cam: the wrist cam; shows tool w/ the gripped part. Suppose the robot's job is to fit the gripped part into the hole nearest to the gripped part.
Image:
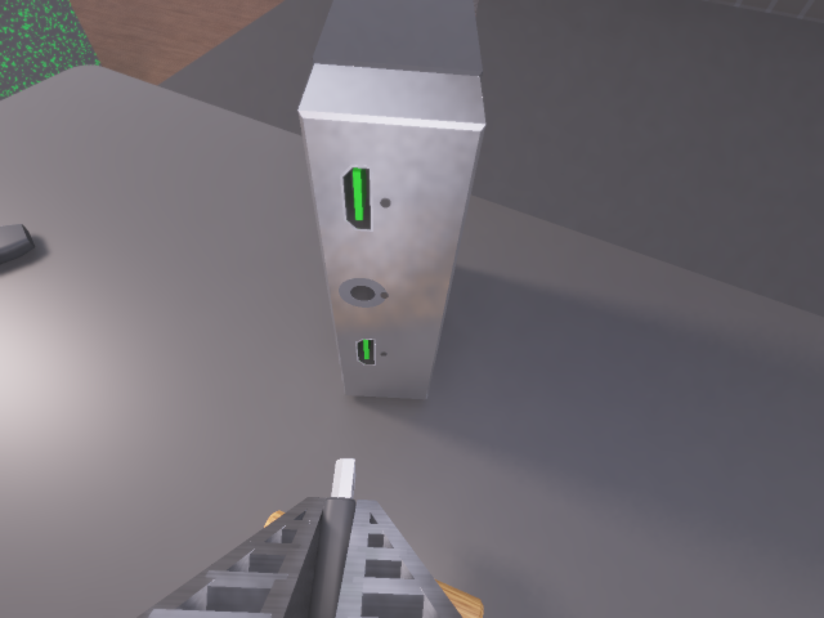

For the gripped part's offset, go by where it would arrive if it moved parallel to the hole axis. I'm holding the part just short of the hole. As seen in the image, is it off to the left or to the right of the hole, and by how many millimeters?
To the left, 2 mm
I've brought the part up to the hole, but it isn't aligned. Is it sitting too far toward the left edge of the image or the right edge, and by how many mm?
The left edge, 2 mm
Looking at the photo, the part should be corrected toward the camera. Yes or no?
Yes
